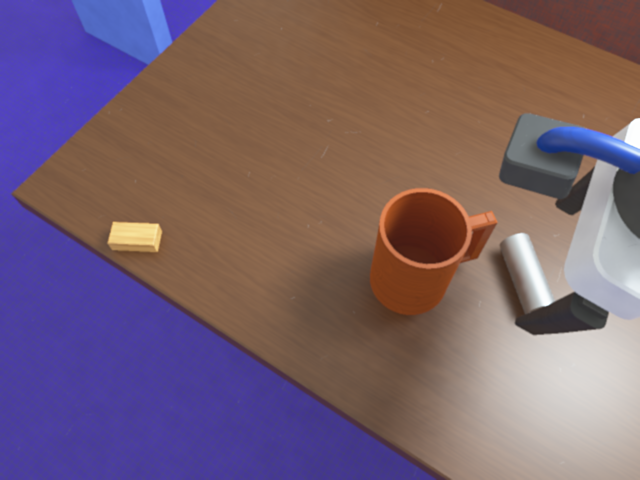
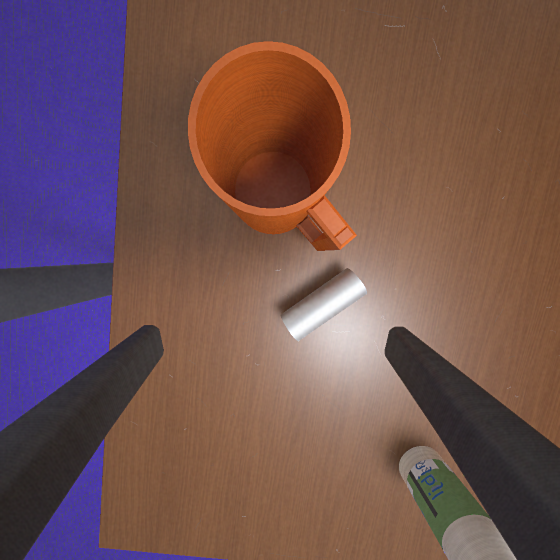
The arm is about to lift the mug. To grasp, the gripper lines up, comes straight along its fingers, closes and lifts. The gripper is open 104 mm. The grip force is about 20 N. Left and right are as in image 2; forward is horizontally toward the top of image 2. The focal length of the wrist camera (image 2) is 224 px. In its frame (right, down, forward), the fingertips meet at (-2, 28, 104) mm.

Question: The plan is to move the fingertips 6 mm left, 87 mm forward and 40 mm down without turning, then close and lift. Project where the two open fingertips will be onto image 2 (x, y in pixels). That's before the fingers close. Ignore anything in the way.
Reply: (176, 172) and (351, 175)

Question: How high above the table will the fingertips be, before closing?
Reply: 73 mm

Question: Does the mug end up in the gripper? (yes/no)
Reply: yes

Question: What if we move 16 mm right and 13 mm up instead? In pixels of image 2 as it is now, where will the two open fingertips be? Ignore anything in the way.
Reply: (185, 353) and (440, 354)

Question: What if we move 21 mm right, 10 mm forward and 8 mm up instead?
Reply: (202, 323) and (446, 324)

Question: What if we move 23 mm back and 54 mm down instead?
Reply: (202, 342) and (348, 343)

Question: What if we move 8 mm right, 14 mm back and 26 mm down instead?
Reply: (199, 345) and (376, 346)

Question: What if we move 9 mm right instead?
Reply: (182, 340) and (406, 341)

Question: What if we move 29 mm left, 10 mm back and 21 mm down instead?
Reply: (129, 343) and (315, 344)

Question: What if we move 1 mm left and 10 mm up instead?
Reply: (148, 349) and (396, 350)

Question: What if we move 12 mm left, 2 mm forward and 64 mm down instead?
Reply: (188, 304) and (328, 306)
